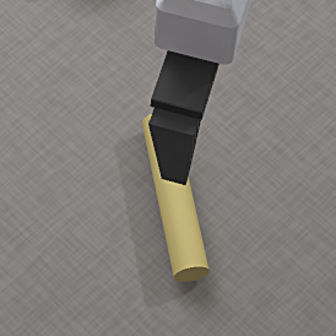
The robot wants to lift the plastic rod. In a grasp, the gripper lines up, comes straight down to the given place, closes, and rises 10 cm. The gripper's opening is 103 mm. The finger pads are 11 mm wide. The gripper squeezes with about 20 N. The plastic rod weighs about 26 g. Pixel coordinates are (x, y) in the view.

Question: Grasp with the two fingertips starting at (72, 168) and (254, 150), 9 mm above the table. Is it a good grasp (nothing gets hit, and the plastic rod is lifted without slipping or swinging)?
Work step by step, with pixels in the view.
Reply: Way in: clear.
The fingers overlap it by 11 mm from their tips.
Width at the pads: 19 mm
Once gripped, the pads press on it head-on.
Weight: about 26 g
Center of mass: (174, 194), 23 mm horizontally from the middle of where it's gripped
The pads can hold that.
Answer: Yes.
